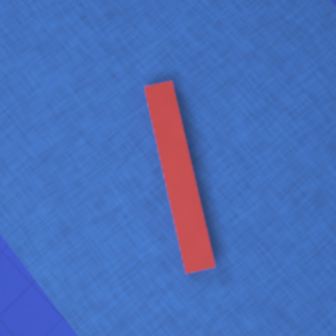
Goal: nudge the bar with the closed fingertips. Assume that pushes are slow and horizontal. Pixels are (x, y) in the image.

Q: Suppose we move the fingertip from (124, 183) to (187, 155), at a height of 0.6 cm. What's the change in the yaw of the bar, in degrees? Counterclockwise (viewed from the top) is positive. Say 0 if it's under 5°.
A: -21
